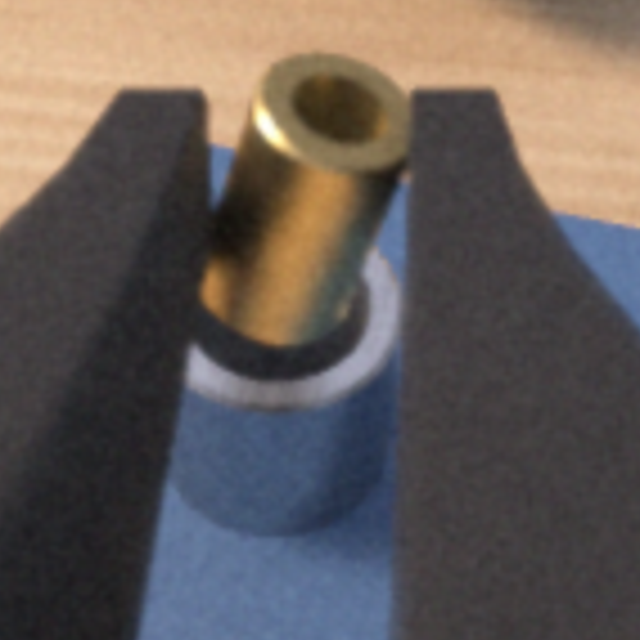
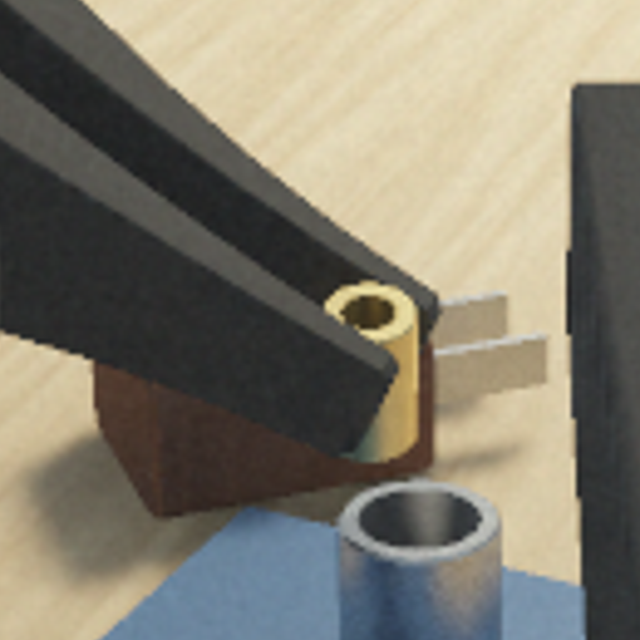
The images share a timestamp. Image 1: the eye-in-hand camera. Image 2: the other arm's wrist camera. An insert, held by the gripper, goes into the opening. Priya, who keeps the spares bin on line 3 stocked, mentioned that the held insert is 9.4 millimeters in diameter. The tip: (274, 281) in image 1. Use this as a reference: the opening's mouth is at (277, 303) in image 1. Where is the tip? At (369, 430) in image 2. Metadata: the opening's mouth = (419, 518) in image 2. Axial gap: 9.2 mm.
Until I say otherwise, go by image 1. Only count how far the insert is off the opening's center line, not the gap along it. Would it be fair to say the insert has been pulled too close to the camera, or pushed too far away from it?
pulled

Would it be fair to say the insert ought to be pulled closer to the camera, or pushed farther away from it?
pushed

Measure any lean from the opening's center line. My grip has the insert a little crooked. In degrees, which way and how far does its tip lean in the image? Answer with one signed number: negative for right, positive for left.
13.1°

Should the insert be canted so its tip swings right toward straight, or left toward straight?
Right

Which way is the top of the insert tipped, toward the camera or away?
away
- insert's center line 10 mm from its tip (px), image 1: (316, 170)
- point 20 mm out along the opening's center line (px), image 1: (281, 99)
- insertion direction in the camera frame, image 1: [-0.07, 0.66, 0.75]
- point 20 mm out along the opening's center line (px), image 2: (417, 337)
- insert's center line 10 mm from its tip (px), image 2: (369, 352)
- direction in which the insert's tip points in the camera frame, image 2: [-0.01, 0.82, 0.58]
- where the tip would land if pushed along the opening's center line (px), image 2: (371, 512)
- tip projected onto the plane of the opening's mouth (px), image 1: (272, 367)

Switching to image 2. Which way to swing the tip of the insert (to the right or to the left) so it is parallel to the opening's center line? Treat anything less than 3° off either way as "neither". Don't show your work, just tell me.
neither

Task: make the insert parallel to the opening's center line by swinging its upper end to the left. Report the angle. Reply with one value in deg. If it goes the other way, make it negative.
0.6

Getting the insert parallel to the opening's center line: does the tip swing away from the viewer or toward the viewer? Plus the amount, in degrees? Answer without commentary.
toward, 13.6°

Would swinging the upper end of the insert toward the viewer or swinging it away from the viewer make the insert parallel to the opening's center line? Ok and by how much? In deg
away, 13.6°
